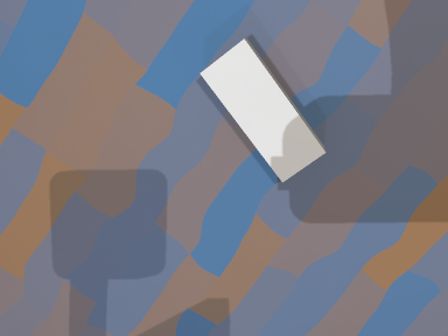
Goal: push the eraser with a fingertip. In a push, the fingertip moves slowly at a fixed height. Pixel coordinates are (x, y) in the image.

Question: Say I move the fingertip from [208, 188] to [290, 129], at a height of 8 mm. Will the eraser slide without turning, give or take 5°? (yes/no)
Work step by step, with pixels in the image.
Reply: In the image, it goes mostly right.
The center of mass is at [265, 111].
The push's line passes below the center of mass.
Pushing right, below the center of mass, turns it counterclockwise.
Answer: no
